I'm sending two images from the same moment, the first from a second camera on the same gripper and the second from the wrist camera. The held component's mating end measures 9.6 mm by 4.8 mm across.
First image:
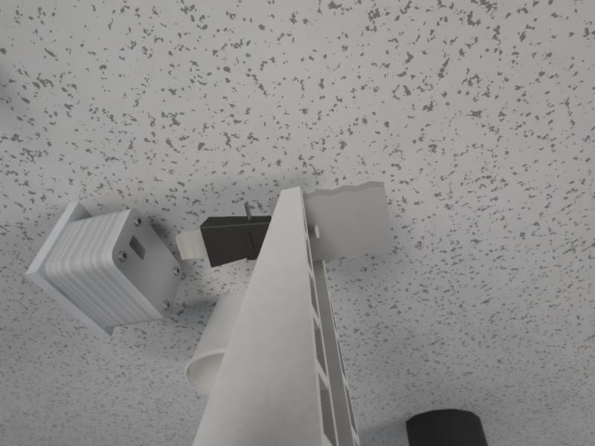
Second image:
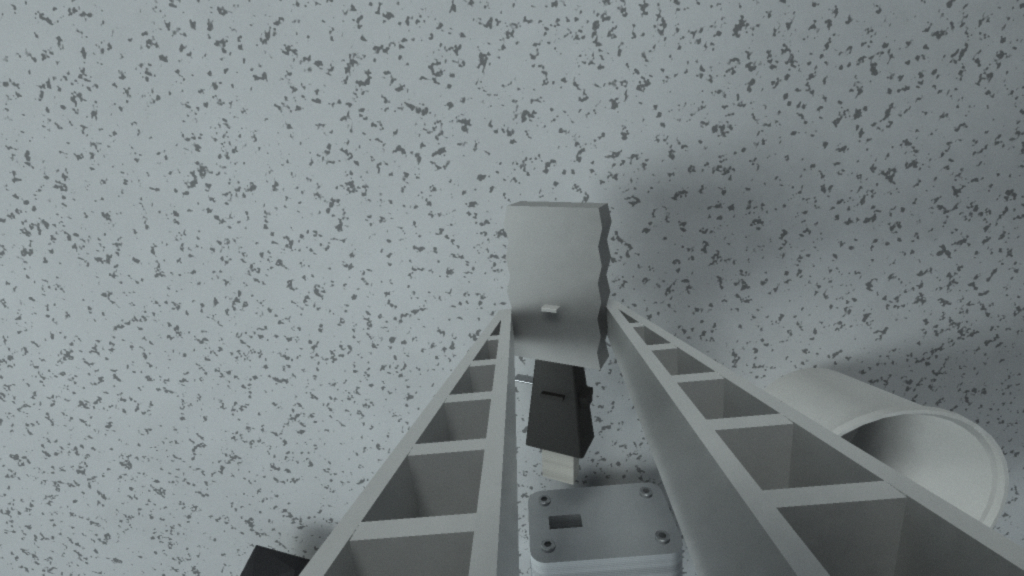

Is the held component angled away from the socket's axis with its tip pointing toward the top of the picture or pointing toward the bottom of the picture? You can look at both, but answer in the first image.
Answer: up
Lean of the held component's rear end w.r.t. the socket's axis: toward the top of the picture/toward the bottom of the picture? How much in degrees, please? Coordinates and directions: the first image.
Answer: down, 2°
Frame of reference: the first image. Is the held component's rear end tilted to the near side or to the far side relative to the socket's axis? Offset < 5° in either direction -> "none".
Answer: none
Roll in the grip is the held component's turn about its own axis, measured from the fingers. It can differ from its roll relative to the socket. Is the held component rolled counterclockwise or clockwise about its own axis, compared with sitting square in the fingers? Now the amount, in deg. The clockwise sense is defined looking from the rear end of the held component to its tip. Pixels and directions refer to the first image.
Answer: clockwise, 25°
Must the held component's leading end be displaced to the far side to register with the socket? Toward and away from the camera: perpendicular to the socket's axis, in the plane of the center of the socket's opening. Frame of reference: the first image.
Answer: yes
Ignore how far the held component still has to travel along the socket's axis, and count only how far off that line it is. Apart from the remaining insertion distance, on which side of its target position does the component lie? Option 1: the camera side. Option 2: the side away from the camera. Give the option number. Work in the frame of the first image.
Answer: 1
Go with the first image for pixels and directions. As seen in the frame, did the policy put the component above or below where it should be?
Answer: Below
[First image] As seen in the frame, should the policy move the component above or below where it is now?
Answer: Above
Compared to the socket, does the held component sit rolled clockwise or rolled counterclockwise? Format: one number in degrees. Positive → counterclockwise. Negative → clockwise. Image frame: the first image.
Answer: -25
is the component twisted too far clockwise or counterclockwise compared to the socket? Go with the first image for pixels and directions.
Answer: clockwise
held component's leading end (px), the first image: (180, 246)
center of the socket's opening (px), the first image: (137, 247)
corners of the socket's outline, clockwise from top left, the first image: (133, 234), (146, 250), (142, 260), (128, 244)
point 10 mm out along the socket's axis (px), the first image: (159, 243)
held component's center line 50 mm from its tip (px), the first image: (306, 227)
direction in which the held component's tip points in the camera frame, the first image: [-0.98, 0.15, 0.17]
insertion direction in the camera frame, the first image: [-0.96, 0.19, 0.20]
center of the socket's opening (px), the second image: (565, 521)
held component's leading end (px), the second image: (560, 475)
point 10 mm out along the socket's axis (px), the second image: (563, 495)
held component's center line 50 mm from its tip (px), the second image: (558, 317)
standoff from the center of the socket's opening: 20.7 mm
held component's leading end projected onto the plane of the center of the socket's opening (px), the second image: (565, 531)
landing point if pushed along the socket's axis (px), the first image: (134, 255)
